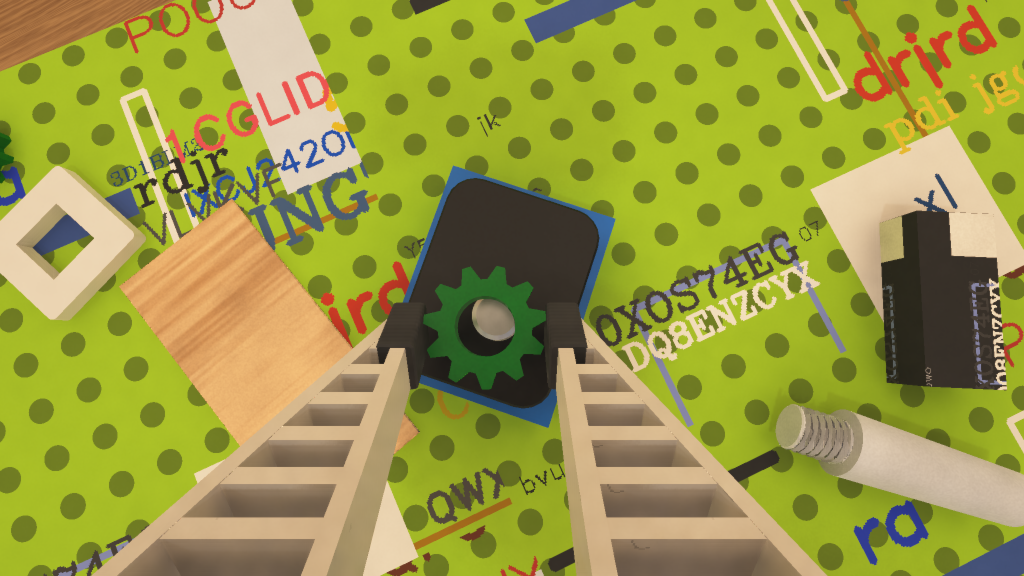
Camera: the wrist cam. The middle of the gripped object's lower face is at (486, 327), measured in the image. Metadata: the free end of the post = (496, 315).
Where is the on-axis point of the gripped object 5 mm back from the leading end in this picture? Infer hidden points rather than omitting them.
(485, 326)

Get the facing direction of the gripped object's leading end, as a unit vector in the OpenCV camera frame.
[0.00, 0.12, 0.99]

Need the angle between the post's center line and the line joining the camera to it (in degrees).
4 deg

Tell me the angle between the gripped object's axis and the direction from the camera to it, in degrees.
4 deg

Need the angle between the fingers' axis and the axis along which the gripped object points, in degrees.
37 deg

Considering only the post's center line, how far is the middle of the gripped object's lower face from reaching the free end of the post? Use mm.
Can't tell exactly from nearly end-on: roughly 0 to 9 mm. A look from the side would help.

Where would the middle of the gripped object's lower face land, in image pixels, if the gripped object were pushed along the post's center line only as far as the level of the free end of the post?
(486, 327)

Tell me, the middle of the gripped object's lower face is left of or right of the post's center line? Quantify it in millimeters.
left, 3 mm

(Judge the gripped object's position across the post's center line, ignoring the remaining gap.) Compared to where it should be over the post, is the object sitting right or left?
left

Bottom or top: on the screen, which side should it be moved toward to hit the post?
top

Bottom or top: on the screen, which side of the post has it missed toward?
bottom
